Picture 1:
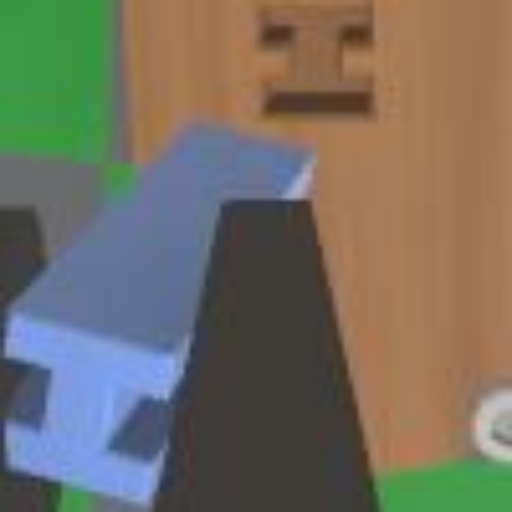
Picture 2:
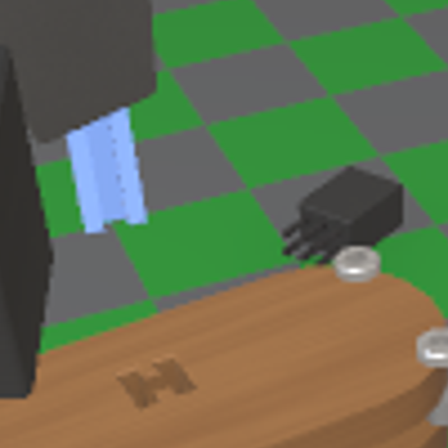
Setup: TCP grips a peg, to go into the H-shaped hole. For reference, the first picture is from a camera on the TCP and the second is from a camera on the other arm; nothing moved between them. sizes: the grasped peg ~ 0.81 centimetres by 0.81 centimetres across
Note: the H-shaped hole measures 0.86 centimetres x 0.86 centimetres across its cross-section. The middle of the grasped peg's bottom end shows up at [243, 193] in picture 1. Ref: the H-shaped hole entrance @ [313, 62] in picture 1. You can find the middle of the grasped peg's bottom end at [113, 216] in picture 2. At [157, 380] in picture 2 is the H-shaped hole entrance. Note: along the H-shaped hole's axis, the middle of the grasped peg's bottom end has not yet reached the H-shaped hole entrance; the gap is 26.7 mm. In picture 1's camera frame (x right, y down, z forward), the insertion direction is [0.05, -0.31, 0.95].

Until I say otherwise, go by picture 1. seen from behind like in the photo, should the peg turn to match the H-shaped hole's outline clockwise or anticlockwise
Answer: anticlockwise
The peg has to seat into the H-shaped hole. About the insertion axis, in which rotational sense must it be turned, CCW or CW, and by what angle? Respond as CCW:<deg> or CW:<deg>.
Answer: CCW:14
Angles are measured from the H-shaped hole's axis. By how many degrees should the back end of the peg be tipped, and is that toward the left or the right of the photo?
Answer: 7°, toward the right.
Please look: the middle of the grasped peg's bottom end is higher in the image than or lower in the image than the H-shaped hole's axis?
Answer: Lower
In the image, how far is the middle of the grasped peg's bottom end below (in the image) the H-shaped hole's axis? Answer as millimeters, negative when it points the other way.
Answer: +2.2
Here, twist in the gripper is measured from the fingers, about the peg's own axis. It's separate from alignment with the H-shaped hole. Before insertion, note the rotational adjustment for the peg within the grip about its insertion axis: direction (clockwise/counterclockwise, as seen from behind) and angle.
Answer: Counterclockwise, 14°
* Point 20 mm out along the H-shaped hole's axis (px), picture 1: [289, 132]
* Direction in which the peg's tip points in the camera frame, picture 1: [0.18, -0.31, 0.93]
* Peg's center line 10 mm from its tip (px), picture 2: [100, 147]
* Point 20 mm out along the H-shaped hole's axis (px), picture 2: [140, 262]
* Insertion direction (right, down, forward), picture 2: [0.04, 0.83, 0.56]
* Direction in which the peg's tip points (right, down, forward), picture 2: [0.10, 0.88, 0.47]
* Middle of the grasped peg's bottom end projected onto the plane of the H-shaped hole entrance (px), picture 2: [137, 375]
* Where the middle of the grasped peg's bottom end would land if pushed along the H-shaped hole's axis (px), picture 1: [282, 88]
